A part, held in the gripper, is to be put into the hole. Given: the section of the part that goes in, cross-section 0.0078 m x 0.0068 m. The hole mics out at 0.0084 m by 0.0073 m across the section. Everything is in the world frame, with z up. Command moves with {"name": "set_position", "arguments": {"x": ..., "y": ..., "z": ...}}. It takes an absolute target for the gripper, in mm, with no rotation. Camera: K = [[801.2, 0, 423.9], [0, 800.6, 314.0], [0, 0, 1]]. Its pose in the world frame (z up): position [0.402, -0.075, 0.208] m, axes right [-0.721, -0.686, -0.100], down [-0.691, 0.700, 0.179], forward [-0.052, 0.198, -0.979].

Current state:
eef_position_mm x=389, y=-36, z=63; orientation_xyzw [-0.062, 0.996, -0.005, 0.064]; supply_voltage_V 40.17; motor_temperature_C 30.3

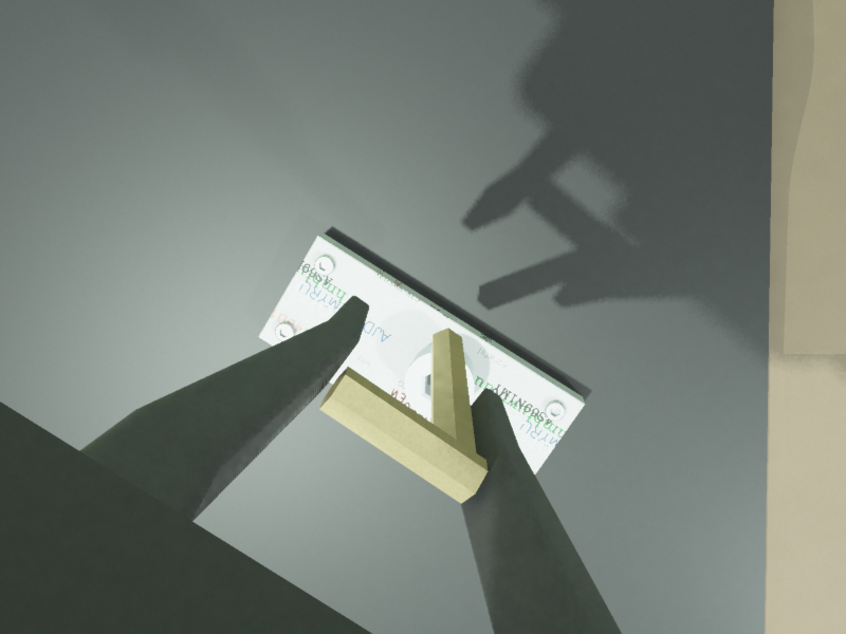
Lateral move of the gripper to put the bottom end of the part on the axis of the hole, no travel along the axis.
{"name": "set_position", "arguments": {"x": 382, "y": -25, "z": 63}}

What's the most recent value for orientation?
[-0.062, 0.996, -0.005, 0.064]
